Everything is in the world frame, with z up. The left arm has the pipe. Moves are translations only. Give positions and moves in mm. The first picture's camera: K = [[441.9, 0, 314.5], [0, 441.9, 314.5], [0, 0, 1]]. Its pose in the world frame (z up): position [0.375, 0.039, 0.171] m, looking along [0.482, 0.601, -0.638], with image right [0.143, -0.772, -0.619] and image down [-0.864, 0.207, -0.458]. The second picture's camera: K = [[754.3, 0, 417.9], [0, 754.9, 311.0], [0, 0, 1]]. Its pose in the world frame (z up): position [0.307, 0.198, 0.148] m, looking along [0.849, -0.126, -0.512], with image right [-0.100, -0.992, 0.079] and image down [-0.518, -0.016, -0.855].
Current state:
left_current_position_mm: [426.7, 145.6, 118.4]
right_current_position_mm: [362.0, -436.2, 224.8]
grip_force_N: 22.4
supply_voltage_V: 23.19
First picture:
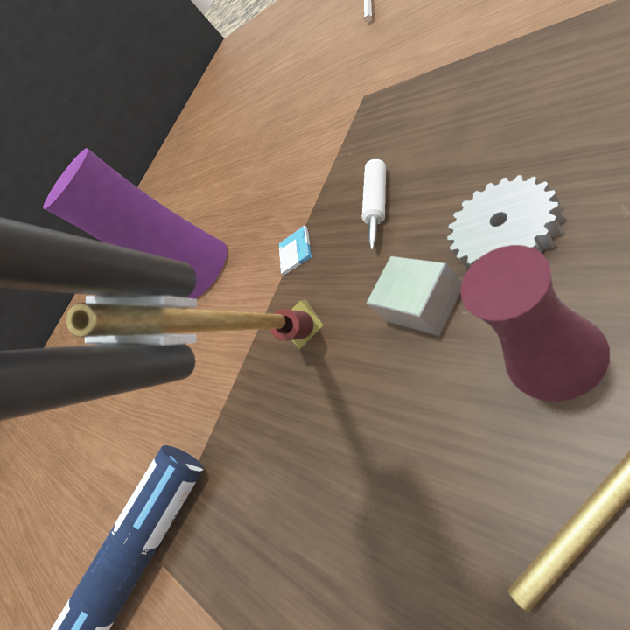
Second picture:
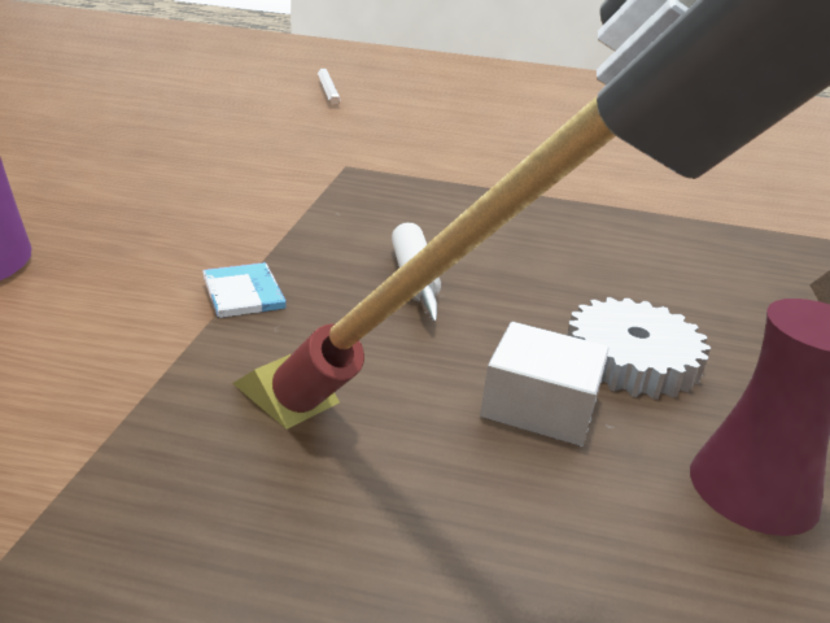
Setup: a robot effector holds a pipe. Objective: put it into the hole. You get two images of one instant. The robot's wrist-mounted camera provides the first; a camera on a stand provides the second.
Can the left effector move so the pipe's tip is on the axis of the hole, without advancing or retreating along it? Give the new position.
[425.0, 144.7, 116.9]
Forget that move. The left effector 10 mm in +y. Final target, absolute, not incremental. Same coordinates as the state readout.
[426.7, 155.6, 118.4]
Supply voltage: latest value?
23.19 V
